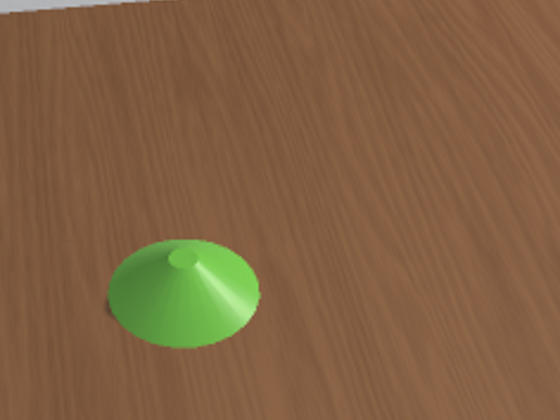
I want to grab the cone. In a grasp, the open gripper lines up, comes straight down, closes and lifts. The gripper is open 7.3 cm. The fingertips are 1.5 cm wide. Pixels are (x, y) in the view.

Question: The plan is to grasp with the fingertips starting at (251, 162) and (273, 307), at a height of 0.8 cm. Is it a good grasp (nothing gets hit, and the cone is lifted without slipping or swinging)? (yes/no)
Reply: no
